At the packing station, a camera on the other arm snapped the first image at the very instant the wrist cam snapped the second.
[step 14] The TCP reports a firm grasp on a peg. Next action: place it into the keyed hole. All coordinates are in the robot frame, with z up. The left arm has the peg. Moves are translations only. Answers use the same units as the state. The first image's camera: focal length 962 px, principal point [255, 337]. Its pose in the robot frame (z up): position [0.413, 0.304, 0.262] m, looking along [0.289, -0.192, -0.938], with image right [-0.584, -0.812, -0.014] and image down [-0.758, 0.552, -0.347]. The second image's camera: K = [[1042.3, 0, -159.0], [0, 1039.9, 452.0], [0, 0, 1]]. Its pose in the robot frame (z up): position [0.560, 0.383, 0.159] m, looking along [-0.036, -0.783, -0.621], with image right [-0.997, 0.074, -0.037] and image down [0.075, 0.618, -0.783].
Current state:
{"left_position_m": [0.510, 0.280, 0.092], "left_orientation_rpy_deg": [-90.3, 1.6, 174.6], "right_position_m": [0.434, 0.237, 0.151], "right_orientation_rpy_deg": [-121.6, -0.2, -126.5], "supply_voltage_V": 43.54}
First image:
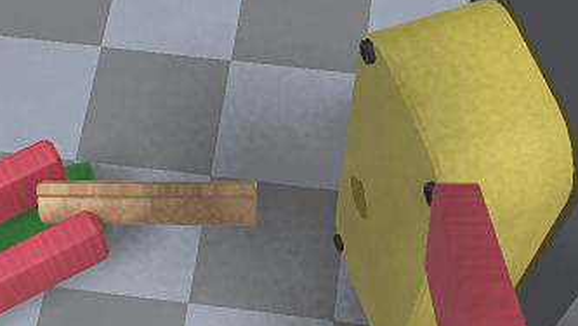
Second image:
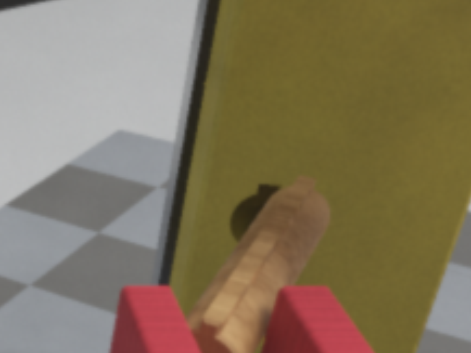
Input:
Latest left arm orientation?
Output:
[-90.3, 1.6, 174.6]
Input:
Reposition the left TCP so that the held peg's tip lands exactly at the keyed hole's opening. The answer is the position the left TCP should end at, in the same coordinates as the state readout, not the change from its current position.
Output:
[0.504, 0.258, 0.080]
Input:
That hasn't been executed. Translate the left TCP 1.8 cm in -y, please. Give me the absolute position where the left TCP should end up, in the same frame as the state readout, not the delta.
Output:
[0.510, 0.262, 0.092]
